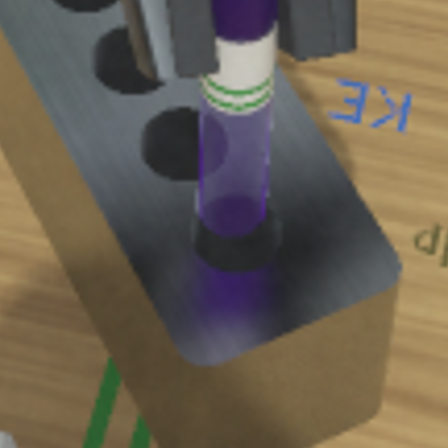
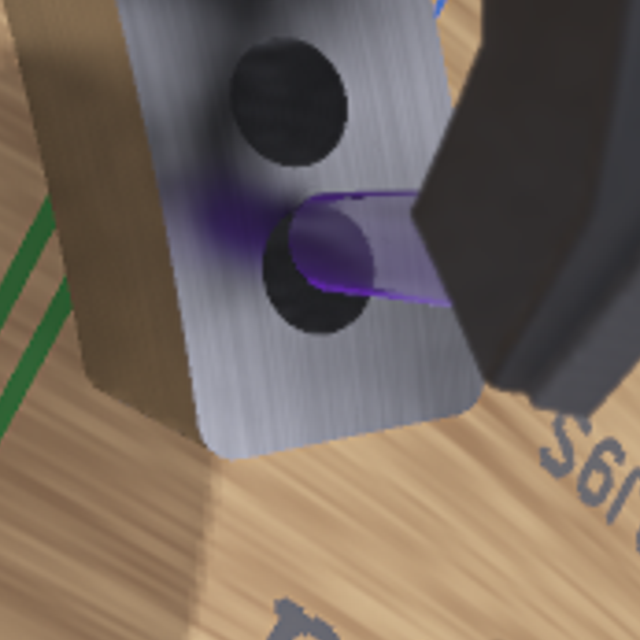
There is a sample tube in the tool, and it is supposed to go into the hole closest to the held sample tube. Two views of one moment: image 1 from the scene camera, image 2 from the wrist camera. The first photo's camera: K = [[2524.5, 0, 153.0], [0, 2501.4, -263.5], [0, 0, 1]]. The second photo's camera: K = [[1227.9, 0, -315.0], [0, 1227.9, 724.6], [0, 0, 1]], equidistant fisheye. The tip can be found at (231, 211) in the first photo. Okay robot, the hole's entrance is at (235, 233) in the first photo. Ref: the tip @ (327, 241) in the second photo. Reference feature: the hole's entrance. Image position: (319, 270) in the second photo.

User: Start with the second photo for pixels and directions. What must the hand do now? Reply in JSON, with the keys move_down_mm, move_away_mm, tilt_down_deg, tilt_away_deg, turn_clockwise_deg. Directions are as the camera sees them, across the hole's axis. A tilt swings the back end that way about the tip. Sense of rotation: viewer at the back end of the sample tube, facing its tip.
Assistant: {"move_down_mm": 3.2, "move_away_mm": 0.1, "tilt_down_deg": 2, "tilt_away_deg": 0, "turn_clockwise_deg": 0}

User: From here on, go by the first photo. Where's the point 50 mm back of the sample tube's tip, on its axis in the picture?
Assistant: (240, 9)

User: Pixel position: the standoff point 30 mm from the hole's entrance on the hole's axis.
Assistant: (241, 125)

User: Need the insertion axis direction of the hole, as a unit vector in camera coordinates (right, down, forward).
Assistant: [0.00, 0.67, 0.74]

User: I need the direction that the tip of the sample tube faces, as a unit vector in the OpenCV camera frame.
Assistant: [0.00, 0.70, 0.71]

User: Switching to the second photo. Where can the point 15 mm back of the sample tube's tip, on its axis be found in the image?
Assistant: (401, 245)

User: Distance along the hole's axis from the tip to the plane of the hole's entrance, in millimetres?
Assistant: 1.4 mm

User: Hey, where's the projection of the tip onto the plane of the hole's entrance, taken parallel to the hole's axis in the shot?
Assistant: (321, 241)

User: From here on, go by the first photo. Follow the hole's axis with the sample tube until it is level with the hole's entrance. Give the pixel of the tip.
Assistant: (231, 216)

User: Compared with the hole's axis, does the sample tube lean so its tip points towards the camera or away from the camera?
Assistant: towards

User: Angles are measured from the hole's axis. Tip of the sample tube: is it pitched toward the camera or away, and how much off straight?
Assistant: Toward, 2°

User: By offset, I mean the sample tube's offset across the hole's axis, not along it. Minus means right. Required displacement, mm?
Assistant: -0.8 mm

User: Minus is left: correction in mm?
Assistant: 0.8 mm
